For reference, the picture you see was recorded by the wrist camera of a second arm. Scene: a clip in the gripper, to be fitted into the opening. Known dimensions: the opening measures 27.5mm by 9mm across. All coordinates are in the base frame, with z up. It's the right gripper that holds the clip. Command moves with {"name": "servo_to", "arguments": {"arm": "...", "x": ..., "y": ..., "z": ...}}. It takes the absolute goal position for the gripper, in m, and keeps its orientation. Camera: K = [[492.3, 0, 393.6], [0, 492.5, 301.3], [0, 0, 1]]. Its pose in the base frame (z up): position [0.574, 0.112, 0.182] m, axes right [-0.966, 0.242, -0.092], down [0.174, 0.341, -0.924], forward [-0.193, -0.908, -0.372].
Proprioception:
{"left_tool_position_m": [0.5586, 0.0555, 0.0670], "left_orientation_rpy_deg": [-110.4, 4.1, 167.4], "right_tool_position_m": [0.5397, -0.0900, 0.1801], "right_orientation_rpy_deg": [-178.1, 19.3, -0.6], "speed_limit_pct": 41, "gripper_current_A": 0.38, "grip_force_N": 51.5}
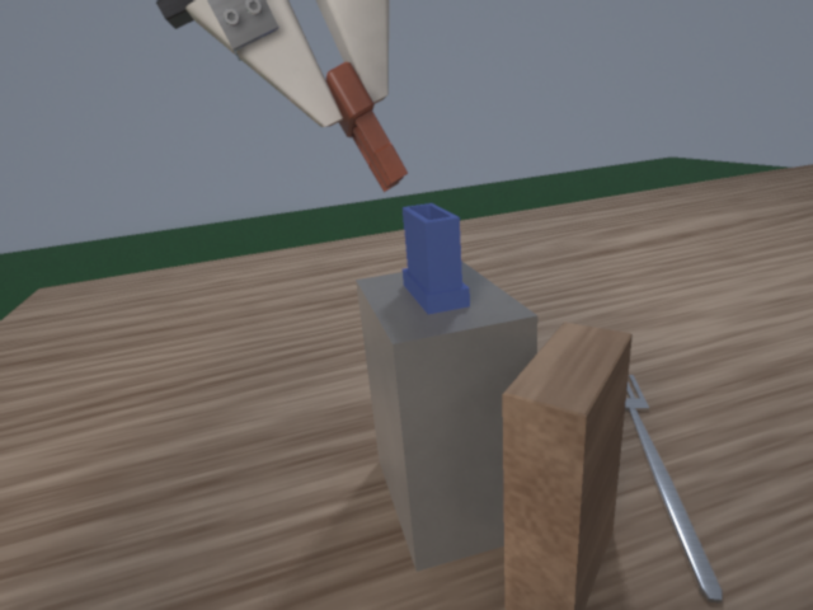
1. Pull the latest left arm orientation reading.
[-110.4, 4.1, 167.4]

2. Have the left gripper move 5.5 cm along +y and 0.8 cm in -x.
{"name": "servo_to", "arguments": {"arm": "left", "x": 0.5506, "y": 0.1105, "z": 0.0670}}
